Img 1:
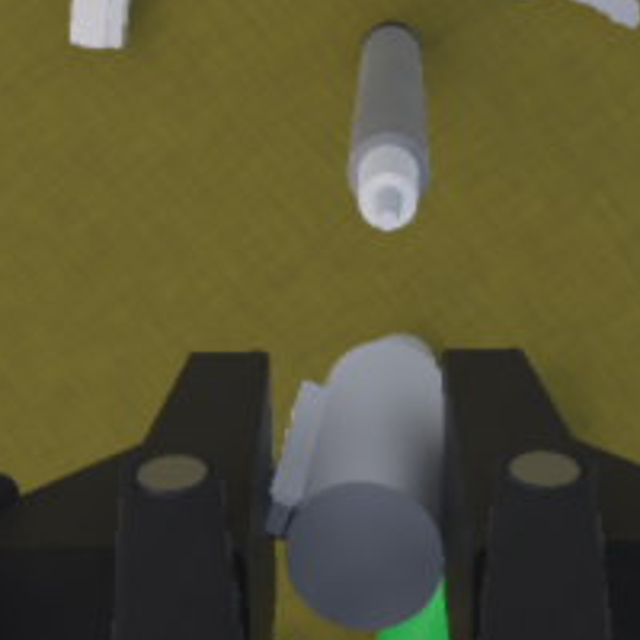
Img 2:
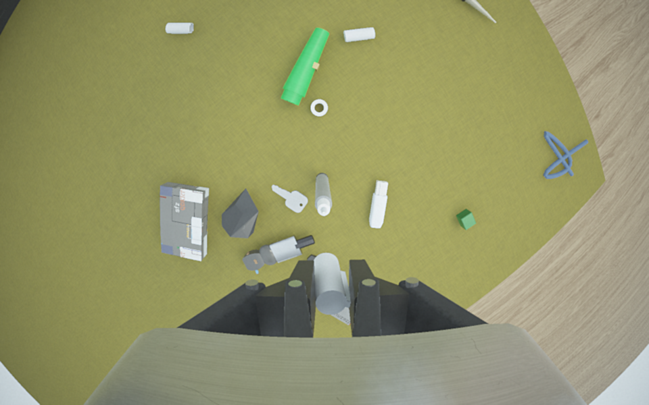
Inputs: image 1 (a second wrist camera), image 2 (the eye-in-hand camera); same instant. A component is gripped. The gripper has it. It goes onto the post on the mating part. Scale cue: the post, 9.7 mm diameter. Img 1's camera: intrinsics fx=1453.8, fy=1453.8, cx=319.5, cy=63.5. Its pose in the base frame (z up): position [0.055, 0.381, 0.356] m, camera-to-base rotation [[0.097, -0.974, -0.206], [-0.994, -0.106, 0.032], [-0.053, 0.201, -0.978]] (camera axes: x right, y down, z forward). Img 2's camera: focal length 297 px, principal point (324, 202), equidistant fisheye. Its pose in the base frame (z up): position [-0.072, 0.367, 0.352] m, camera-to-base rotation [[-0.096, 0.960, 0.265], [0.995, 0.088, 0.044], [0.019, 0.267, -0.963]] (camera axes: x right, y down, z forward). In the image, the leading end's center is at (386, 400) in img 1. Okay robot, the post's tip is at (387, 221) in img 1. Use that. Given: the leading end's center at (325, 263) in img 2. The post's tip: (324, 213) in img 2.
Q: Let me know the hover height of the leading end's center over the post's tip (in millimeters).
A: 68.3 mm
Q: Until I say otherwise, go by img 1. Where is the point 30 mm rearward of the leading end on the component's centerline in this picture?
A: (364, 548)
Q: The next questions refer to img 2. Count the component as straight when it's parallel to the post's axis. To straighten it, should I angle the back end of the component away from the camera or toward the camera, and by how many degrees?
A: Toward the camera, 3 degrees
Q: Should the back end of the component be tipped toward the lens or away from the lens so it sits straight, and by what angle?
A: Toward the lens, 3°
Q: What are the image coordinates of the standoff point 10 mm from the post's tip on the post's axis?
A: (324, 218)
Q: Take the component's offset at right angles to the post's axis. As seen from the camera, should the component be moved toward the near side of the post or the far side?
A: near
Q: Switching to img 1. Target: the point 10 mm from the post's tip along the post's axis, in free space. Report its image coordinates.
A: (386, 243)
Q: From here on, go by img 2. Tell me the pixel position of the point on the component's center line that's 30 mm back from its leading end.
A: (331, 300)
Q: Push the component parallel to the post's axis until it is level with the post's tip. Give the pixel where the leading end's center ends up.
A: (323, 218)
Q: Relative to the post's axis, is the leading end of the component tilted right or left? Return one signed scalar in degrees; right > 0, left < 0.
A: -3
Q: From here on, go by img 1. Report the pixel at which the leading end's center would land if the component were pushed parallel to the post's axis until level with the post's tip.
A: (390, 196)
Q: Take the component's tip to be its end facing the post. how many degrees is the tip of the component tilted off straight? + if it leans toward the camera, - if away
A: -3°
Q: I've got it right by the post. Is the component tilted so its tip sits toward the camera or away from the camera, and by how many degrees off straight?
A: Tip away from the camera, 3°
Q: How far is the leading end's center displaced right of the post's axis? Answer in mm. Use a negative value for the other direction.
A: 0.3
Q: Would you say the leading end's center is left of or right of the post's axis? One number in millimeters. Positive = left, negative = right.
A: -0.3
